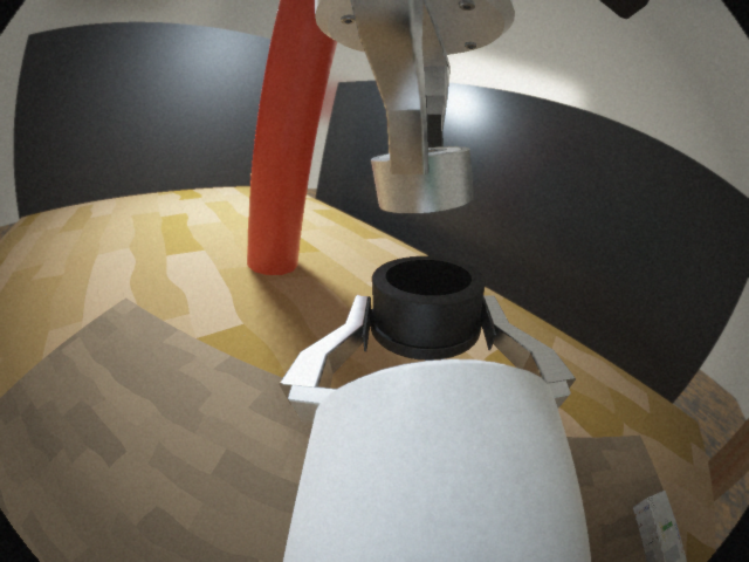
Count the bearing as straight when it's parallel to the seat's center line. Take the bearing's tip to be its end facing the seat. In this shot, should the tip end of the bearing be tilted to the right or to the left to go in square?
It should be tilted to the left.

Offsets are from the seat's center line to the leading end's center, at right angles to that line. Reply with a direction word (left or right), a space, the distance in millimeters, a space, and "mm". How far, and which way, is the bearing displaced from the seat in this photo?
left 1.8 mm

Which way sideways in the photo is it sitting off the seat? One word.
left

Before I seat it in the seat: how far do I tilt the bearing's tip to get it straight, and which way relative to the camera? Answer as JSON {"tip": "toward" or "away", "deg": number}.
{"tip": "toward", "deg": 6}
